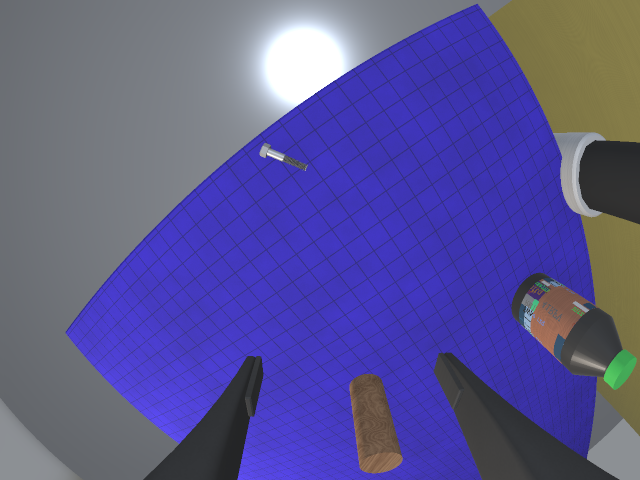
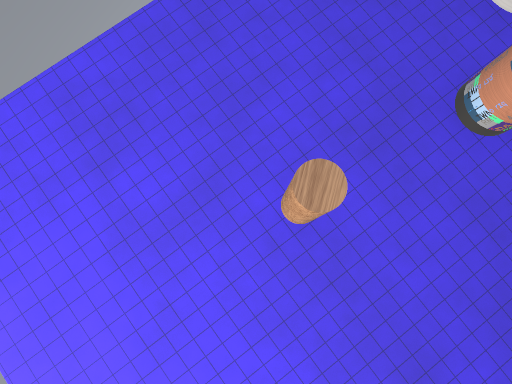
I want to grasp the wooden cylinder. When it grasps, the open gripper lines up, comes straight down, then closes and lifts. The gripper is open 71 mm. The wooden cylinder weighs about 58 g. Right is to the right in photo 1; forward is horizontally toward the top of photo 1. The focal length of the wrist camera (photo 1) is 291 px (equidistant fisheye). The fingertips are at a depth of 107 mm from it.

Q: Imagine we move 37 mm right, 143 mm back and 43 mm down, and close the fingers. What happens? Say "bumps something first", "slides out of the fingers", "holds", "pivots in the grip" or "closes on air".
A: holds

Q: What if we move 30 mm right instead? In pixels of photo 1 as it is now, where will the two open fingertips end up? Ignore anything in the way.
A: (339, 366) and (494, 352)

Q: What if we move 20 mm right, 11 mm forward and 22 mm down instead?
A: (314, 315) and (461, 311)
